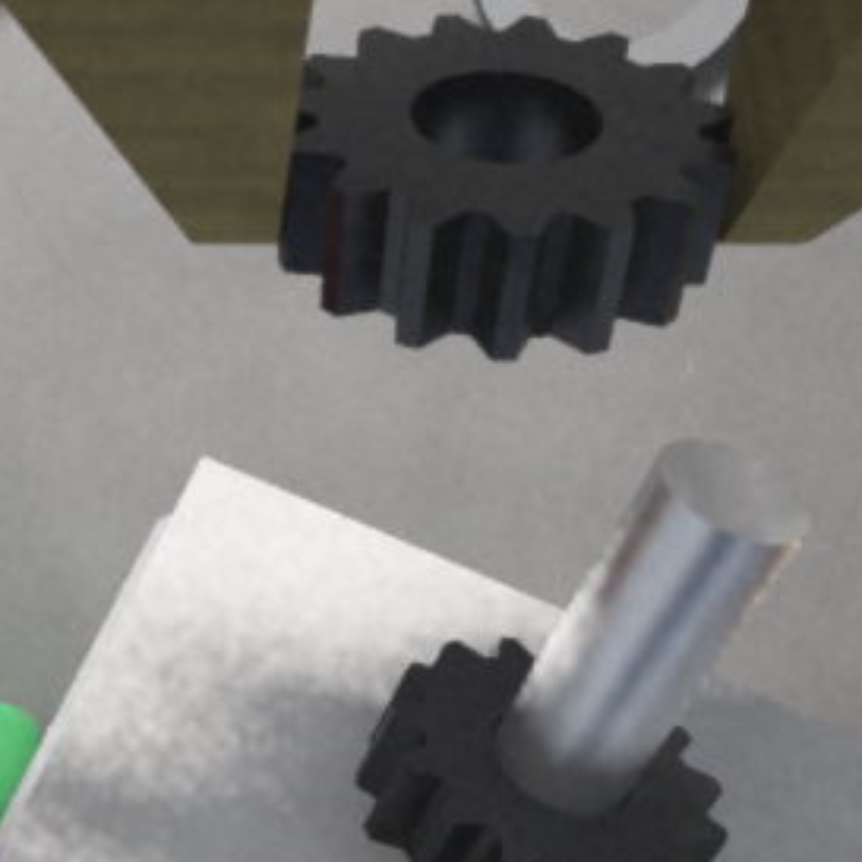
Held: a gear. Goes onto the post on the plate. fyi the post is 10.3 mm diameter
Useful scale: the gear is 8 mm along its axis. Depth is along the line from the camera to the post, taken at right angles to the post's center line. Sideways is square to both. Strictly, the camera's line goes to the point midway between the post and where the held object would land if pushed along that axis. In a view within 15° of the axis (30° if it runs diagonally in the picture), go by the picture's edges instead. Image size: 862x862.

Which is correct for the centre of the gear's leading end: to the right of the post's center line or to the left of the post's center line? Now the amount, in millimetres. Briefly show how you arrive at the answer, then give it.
Leading end at (487, 236), post at (733, 490)
Gap along the axis ≈ 8.4 mm
Pushed straight on, it lands at (433, 355)
Its miss has a component of 328.9 px to the left
Scale that way ≈ 16.14 px/mm
Offset = 328.9 / 16.14 = 20.4 mm
Answer: left, 20.4 mm

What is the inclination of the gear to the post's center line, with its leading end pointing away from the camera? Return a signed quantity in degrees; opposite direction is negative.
8

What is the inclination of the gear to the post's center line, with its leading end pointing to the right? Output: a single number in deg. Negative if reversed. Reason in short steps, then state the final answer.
Leading end at (487, 236)
10 mm back along its center line: (512, 72)
If it were straight, that would be at (561, 77)
The difference has a component of 43.7 px to the left
At about 17.96 px/mm, that's 43.7 / 17.96 = 2.4 mm
Its tail end leans asin(2.4 / 10) = 14° that way, so its leading end points to the right
Answer: 14

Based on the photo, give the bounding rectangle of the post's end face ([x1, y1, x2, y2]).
[657, 439, 809, 544]

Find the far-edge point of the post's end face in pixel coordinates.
(747, 454)

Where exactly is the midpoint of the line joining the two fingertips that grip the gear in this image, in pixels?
(492, 212)

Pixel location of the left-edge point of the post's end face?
(659, 453)

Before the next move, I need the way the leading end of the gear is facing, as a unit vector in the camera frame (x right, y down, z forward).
[0.00, 0.67, 0.74]

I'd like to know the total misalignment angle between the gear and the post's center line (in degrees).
16°
